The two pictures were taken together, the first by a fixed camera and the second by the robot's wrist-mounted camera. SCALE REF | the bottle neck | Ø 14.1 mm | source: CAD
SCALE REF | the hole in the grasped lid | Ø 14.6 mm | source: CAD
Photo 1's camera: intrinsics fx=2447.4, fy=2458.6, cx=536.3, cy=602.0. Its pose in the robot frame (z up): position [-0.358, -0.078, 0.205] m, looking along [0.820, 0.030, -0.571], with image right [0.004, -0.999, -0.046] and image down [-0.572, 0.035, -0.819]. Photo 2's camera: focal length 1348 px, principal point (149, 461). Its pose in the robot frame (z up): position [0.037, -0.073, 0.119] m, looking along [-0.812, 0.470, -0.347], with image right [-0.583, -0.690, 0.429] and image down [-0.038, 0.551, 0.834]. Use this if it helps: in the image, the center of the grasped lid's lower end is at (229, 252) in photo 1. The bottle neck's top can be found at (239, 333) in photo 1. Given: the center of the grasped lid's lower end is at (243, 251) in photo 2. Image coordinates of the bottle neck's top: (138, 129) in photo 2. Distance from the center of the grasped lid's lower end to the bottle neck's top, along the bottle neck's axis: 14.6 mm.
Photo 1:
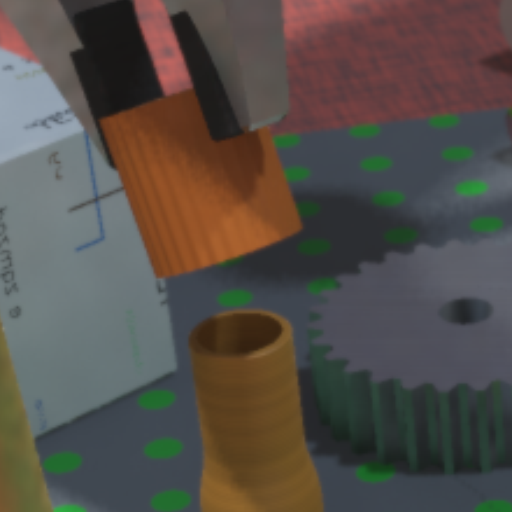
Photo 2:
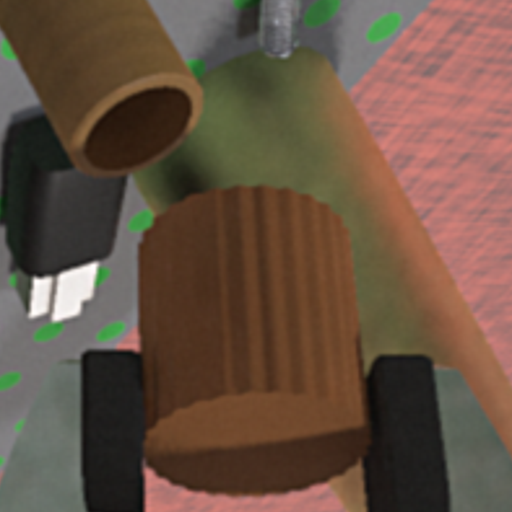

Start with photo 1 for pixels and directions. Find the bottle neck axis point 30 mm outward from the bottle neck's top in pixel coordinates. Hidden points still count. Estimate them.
(212, 126)
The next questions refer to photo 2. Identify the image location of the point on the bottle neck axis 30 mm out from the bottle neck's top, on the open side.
(284, 383)
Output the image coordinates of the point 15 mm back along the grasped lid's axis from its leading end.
(251, 388)
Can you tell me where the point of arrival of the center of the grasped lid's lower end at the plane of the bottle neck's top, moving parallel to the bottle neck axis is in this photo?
(175, 136)
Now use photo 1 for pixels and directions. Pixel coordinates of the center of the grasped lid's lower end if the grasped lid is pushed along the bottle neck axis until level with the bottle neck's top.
(242, 351)
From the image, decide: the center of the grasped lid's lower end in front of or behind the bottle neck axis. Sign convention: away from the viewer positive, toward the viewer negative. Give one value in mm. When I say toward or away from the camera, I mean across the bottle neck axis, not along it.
-5
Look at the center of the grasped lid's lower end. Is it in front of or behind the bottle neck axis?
in front
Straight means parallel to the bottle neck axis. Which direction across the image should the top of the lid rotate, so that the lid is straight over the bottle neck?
Right
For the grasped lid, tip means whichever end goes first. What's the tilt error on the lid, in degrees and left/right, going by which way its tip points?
12° right
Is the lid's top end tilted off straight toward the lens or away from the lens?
Away from the lens, 22 degrees.
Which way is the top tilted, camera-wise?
Away from the camera.
